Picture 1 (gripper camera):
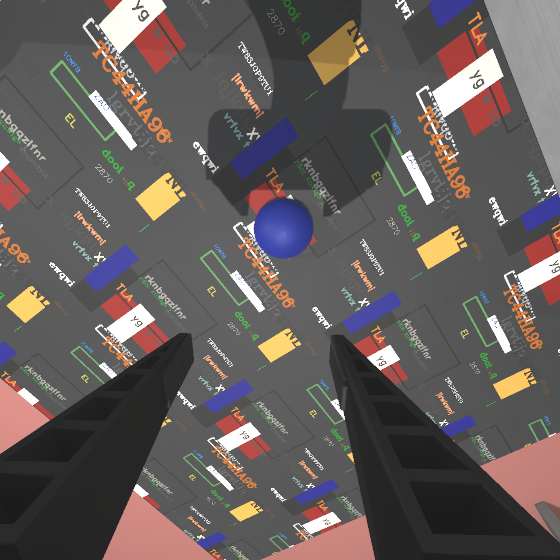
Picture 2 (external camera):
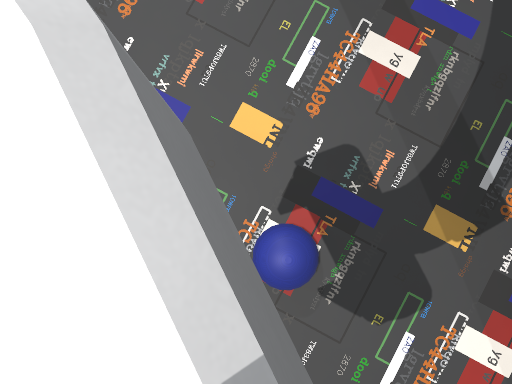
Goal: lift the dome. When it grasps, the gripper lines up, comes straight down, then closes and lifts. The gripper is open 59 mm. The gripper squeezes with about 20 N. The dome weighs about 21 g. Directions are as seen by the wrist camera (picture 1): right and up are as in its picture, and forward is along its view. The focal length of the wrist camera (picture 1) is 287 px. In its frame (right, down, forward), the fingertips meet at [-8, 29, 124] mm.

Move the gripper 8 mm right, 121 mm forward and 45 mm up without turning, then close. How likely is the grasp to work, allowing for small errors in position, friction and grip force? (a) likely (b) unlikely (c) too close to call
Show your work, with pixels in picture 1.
Open fingertips: [245, 260] and [314, 261]
Their height above the table: 11 mm
Way in: clear.
The fingers overlap it by 6 mm from their tips.
They only catch its edge, so the first finger pushes it aside.
Answer: b

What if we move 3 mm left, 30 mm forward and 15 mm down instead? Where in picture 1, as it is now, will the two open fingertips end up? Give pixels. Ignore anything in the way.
[204, 362] and [314, 363]

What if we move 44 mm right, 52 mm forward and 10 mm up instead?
[290, 310] and [386, 311]

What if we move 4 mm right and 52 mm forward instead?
[225, 327] and [322, 328]

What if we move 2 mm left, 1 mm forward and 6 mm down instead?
[189, 360] and [325, 362]
